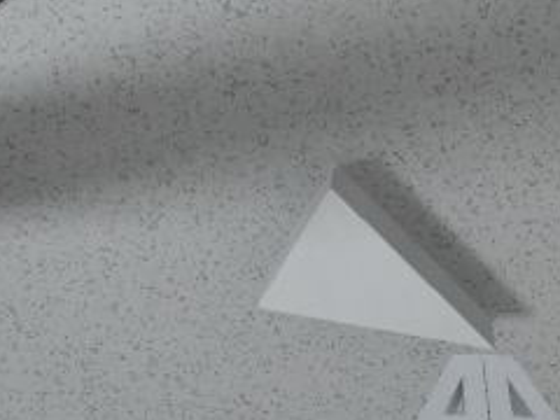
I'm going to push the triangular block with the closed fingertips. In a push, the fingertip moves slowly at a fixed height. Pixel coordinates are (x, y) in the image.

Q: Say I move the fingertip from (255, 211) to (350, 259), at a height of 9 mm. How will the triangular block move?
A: It slides along with almost no turn.
